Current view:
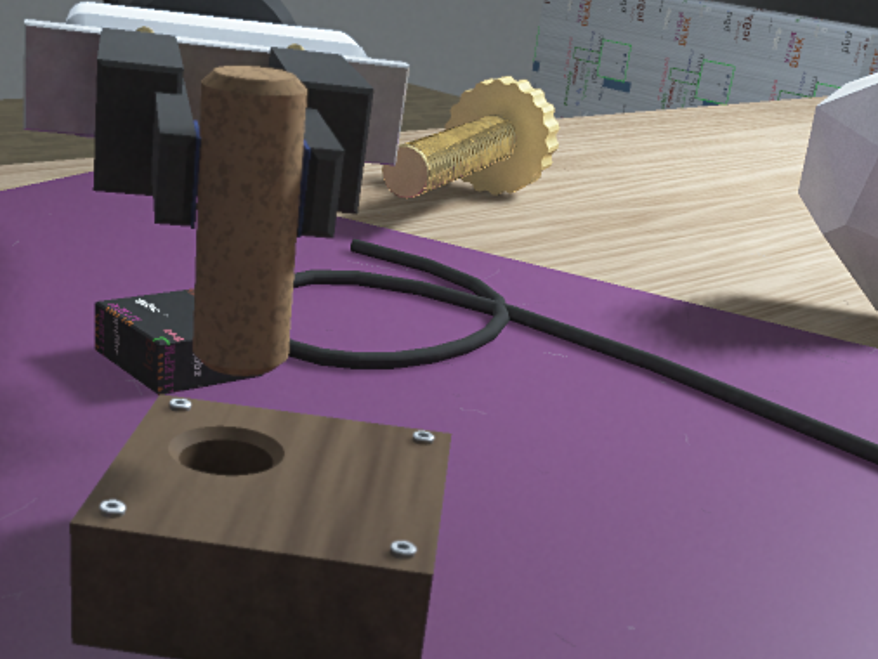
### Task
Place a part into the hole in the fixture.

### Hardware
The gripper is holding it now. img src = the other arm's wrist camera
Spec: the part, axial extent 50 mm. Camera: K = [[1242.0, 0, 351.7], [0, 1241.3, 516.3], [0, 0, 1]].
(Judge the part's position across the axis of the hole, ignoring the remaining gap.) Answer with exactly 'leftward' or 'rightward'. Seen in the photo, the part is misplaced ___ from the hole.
rightward
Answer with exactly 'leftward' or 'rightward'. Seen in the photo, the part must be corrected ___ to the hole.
leftward
